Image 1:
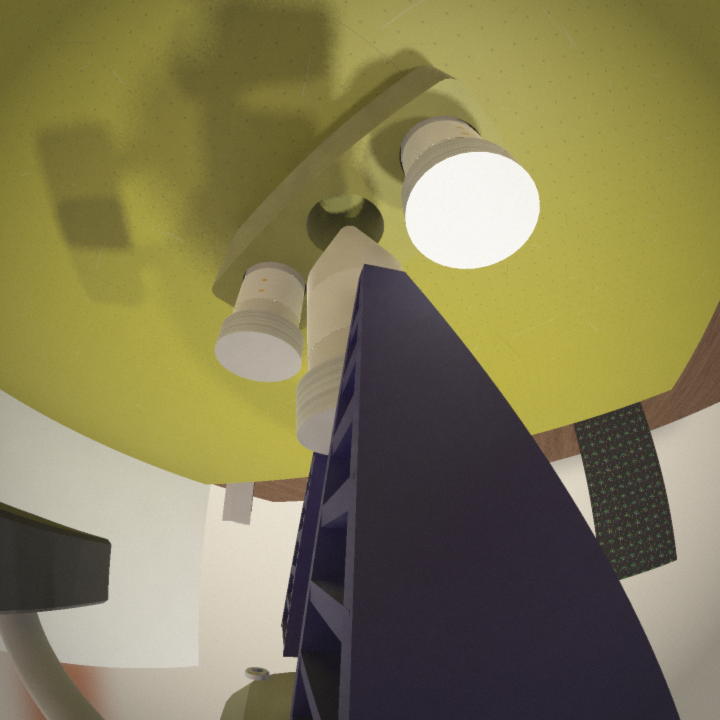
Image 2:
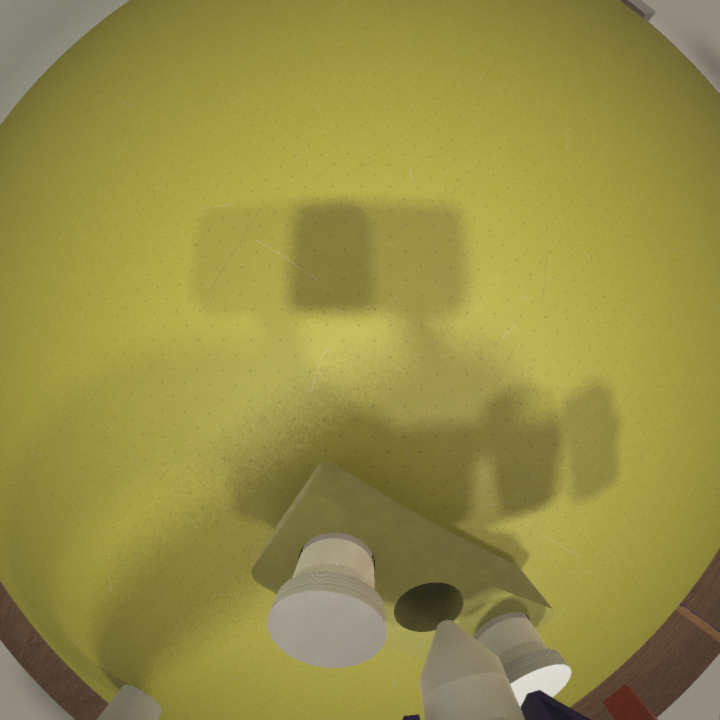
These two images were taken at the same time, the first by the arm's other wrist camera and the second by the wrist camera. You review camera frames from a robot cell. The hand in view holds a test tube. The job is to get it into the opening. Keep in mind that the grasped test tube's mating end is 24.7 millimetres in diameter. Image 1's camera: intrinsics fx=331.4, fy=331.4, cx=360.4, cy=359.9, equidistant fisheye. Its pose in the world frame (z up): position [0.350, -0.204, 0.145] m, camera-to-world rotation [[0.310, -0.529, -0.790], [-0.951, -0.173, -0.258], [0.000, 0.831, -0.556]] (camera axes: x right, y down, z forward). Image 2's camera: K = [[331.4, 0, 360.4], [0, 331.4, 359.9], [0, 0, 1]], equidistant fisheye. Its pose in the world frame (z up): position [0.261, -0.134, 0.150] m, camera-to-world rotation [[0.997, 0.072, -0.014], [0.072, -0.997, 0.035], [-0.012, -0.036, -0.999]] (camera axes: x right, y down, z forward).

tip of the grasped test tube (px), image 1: (349, 234)
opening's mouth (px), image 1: (345, 227)
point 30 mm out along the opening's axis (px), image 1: (341, 289)
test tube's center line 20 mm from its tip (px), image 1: (355, 278)
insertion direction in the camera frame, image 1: [0.00, -0.83, 0.56]
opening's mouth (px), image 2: (429, 608)
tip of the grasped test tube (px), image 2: (445, 625)
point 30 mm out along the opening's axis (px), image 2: (444, 666)
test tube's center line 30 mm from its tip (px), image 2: (465, 693)
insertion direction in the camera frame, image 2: [0.01, 0.04, 1.00]
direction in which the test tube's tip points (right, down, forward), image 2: [0.00, -0.07, 1.00]
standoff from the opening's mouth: 9.9 mm
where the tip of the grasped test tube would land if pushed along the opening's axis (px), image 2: (440, 608)
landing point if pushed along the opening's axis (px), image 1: (349, 217)
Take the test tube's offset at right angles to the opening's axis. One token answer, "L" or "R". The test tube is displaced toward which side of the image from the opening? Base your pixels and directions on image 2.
R
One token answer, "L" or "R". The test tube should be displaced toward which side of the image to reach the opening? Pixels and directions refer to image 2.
L
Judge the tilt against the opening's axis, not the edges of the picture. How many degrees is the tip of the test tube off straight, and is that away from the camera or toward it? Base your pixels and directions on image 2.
6°, toward the camera
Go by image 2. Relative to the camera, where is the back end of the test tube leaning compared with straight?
Away from the camera
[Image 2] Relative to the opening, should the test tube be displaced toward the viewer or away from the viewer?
Toward the viewer
